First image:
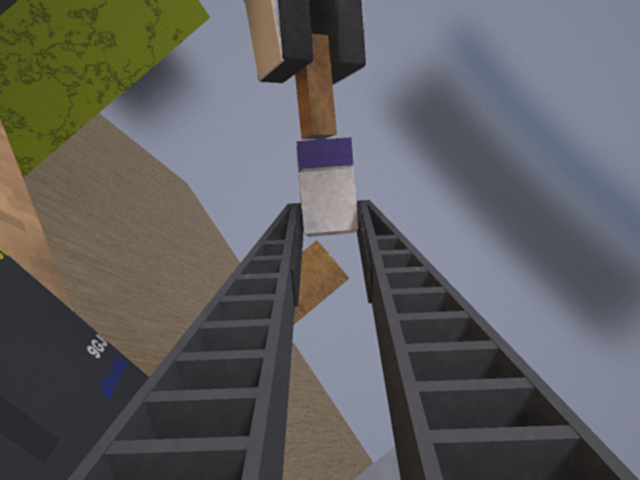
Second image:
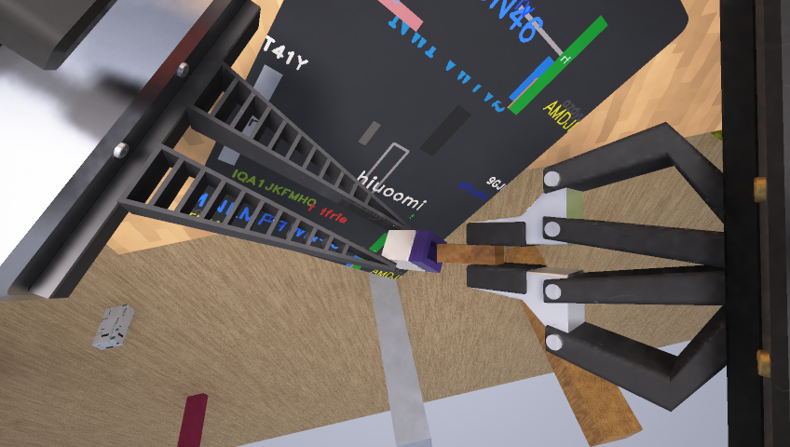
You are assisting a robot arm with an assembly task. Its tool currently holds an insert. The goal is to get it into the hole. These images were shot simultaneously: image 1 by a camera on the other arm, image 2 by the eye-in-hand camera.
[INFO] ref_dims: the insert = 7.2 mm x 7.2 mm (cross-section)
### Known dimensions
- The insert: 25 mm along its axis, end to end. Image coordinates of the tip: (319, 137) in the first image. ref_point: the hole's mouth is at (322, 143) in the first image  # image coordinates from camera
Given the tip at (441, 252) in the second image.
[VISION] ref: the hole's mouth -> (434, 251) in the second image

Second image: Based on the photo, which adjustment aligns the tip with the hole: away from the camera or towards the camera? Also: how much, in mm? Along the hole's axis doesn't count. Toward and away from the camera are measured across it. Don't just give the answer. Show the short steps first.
The second image: tip at (441, 252), hole at (434, 251)
The first image: tip at (319, 137), hole at (322, 143)
Let g be the gap along the axis, d the offset away from the second image's camera, and s the offset downward in the second image
s ≈ 0.2 mm
In the second image it looks 2.9 mm out along the axis: 0.8 g + 0.6 d = 2.9
In the first image it looks 1.7 mm out along the axis: 0.99 g - 0.13 d - 0.06 s = 1.7
Solving: g = 2.0 mm, d = 2.2 mm
Answer: 2.2 mm towards

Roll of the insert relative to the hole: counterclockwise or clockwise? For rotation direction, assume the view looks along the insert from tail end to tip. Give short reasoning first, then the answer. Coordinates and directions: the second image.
Across its tip, its midline runs from (441, 243) to (442, 261)
Matched to the hole, that would run from (443, 244) to (440, 260)
So it's rolled about 24° counterclockwise
Answer: Counterclockwise

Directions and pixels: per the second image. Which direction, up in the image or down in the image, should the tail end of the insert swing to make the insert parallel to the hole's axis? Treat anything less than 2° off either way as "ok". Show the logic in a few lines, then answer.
Tip at (441, 252)
20 mm back along its center line: (486, 254)
If it were straight, that would be at (485, 254)
The difference has a component of 0.9 px up in the image
At about 2.68 px/mm, that's 0.9 / 2.68 = 0.3 mm
Its tail end leans asin(0.3 / 20) = 1° that way, so its tip points down in the image
Answer: ok

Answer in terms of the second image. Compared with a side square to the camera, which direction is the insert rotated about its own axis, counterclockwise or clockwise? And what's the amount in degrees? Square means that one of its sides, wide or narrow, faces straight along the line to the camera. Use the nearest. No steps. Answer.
4° counterclockwise
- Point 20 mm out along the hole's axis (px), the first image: (316, 65)
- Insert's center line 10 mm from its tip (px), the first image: (315, 99)
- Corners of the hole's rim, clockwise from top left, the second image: (432, 240), (441, 246), (437, 263), (427, 257)
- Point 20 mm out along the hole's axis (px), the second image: (478, 254)
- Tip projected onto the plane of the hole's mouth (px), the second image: (438, 252)
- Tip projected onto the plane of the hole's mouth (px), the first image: (319, 144)
